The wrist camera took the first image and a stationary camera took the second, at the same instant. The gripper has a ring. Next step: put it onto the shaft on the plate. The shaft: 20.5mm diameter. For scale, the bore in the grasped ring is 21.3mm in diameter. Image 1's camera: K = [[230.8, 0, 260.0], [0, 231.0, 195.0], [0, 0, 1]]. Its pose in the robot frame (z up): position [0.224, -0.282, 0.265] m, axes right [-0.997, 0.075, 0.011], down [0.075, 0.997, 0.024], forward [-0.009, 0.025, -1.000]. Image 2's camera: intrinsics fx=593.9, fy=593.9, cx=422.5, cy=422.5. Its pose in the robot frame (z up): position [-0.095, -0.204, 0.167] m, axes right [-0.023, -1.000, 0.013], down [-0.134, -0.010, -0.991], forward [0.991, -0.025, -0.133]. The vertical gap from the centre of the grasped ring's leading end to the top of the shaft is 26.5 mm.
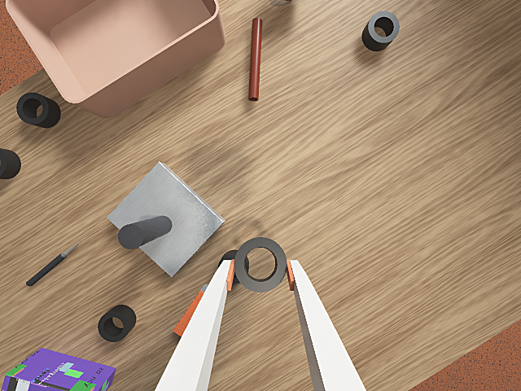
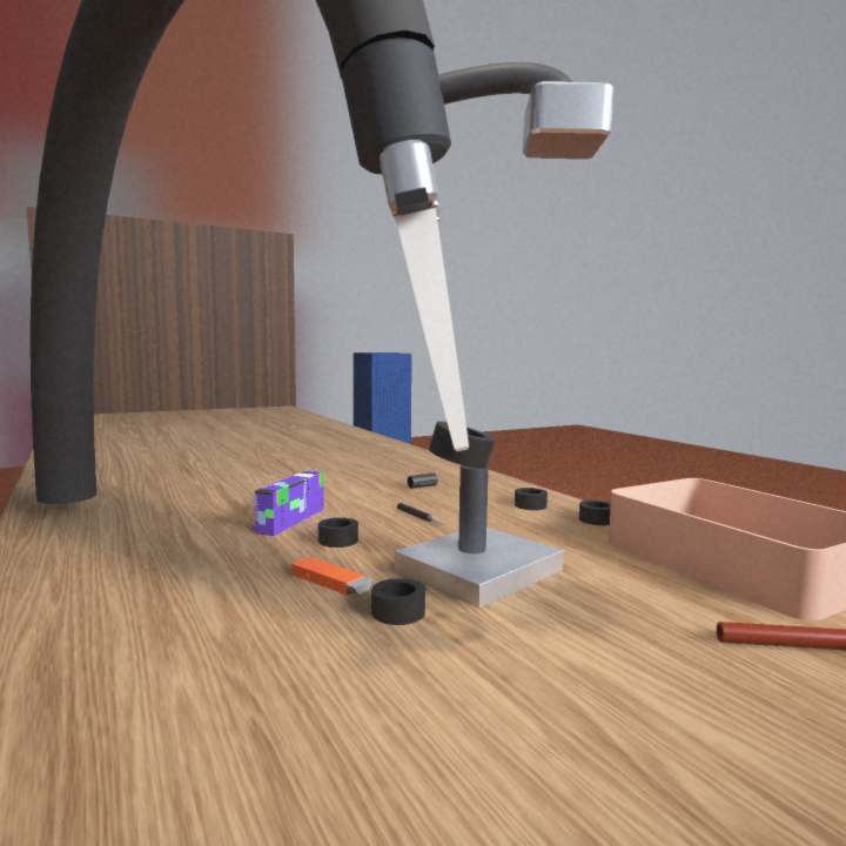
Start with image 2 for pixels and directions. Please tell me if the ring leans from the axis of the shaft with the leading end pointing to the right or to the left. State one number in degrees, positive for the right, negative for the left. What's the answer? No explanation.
-15

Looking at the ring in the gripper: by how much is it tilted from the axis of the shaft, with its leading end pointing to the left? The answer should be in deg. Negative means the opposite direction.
+15

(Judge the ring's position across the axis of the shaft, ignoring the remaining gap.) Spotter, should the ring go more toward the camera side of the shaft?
No

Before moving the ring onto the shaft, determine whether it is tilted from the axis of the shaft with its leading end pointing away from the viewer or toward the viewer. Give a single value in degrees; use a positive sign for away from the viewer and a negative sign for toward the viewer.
0

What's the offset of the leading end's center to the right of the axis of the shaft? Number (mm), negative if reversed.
-10

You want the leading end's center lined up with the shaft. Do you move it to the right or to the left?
Right
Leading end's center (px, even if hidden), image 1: [260, 263]
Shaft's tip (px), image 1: [130, 236]
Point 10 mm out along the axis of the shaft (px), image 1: [123, 239]
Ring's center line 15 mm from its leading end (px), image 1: [260, 263]
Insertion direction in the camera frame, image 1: [-0.01, -0.02, 1.00]
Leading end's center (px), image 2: [457, 457]
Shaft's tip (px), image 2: [474, 466]
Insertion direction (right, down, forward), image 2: [-0.01, 0.99, 0.13]
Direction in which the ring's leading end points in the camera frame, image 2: [-0.28, 0.95, 0.16]
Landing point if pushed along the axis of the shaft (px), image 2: [456, 504]
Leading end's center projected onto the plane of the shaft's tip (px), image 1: [259, 252]
